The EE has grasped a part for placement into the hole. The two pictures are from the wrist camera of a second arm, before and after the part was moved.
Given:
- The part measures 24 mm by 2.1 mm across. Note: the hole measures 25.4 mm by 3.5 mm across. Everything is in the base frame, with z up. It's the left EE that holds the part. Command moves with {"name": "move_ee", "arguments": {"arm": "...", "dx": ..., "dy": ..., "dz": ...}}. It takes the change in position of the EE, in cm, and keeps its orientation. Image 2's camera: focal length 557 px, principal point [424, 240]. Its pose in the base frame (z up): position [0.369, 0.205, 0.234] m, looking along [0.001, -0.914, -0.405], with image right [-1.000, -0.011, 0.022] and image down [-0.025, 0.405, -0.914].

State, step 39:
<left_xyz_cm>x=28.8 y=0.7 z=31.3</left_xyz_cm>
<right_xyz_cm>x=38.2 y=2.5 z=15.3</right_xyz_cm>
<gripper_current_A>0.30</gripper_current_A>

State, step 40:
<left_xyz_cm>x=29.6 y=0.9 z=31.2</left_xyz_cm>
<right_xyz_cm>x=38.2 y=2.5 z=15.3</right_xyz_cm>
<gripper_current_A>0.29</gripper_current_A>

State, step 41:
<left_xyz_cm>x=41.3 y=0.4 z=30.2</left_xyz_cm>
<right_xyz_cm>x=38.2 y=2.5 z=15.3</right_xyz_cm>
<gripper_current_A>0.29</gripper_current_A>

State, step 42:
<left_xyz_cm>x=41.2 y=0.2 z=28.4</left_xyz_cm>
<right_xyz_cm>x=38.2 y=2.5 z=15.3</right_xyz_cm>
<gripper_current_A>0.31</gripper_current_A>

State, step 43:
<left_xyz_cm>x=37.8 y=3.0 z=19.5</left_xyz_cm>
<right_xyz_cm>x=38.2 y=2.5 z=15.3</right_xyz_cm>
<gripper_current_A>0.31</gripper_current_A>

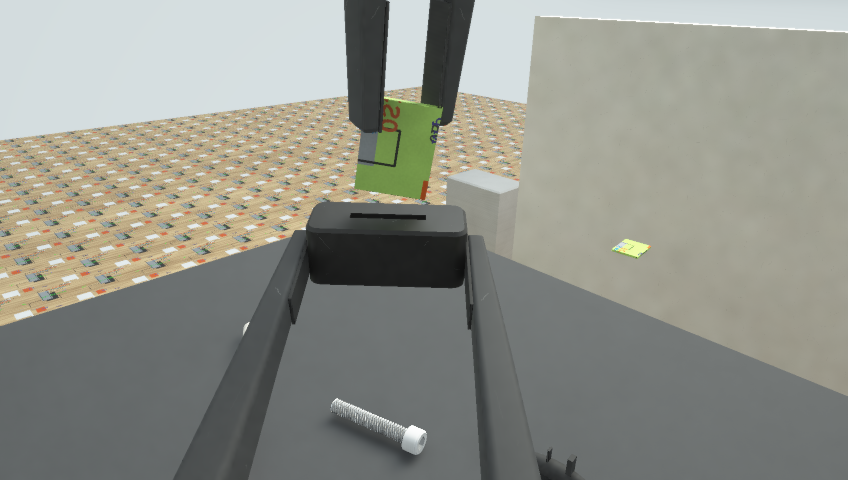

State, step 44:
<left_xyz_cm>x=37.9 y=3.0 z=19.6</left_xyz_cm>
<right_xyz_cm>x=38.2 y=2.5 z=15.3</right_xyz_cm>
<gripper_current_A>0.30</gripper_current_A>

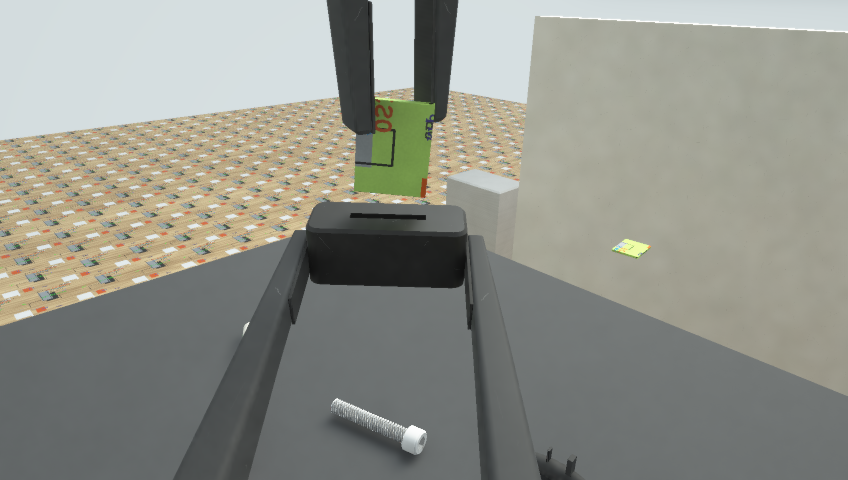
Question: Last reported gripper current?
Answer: 0.30 A

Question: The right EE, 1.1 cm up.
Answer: {"name": "move_ee", "arguments": {"arm": "right", "dx": 0.0, "dy": 0.0, "dz": 1.1}}

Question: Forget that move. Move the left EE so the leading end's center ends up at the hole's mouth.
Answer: {"name": "move_ee", "arguments": {"arm": "left", "dx": 0.0, "dy": 0.4, "dz": -0.7}}
